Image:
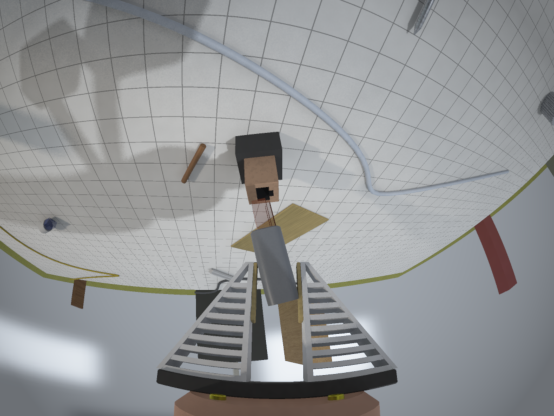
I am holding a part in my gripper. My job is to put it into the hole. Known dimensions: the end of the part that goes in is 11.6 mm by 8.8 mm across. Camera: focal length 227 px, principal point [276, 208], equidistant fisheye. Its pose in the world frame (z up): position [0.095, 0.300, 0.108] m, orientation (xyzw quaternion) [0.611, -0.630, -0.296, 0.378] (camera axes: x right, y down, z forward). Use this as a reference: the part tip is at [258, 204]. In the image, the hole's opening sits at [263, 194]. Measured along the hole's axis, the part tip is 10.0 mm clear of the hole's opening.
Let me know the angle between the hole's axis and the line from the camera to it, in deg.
53°
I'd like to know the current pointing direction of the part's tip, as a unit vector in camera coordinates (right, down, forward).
[-0.24, -0.90, 0.36]
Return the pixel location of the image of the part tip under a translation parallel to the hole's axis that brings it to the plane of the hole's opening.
[257, 187]
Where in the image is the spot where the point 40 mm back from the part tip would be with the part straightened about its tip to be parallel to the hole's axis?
[266, 285]
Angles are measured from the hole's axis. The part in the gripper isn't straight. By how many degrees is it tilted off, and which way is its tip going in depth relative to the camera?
11°, tip toward the camera
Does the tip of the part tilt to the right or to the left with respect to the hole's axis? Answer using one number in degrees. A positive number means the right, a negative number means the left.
-8
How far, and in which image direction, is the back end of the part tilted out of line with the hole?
8° to the right
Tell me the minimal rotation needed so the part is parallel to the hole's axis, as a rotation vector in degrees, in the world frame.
[-8, 11, 0]
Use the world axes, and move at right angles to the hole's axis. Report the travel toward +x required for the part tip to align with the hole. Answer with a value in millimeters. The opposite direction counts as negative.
-6
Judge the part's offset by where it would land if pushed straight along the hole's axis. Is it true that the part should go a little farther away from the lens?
Yes
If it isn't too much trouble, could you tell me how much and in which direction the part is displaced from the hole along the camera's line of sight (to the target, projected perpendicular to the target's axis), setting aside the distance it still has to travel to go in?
6 mm toward the camera
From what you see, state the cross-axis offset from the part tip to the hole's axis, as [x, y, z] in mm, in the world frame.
[-5.8, -2.9, 0.0]
